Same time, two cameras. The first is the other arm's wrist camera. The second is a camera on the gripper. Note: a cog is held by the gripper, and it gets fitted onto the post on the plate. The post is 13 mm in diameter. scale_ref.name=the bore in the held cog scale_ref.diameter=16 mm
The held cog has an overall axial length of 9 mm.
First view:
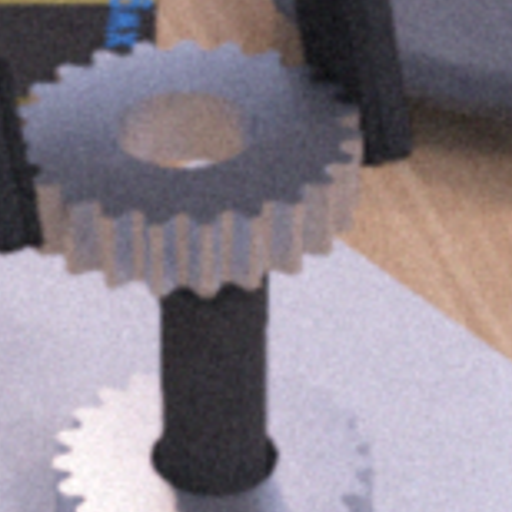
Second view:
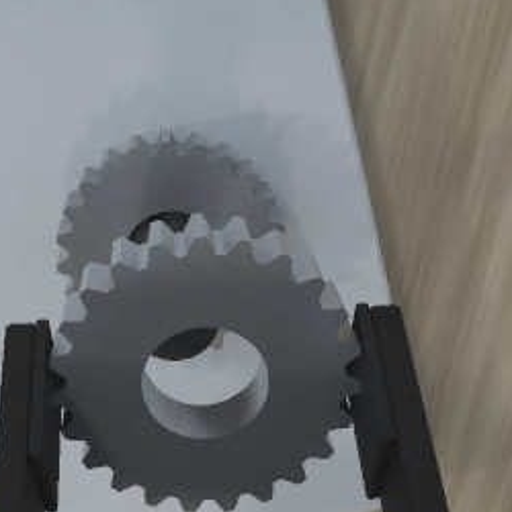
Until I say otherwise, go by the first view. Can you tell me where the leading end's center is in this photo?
(185, 197)

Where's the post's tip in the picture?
(213, 272)

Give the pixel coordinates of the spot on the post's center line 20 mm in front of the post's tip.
(213, 120)

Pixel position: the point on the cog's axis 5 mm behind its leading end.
(185, 159)

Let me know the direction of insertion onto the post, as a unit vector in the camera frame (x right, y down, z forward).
[0.01, 0.75, 0.67]

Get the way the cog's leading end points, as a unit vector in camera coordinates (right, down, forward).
[0.01, 0.75, 0.67]

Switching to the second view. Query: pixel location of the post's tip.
(174, 321)

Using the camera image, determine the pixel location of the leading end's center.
(201, 353)

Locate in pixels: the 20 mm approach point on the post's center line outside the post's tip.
(177, 386)

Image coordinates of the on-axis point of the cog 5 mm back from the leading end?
(203, 370)

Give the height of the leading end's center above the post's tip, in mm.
11

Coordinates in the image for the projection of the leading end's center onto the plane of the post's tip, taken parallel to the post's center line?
(198, 319)

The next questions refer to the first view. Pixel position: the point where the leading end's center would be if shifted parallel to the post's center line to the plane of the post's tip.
(186, 278)
